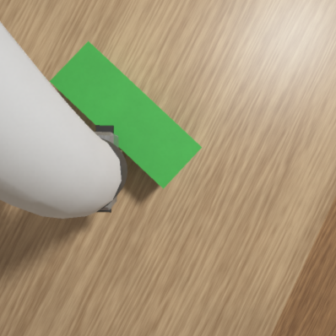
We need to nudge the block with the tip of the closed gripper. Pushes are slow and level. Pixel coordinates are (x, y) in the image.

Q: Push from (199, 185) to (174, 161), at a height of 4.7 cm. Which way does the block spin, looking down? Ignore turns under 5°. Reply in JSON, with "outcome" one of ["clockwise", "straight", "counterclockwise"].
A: {"outcome": "straight"}
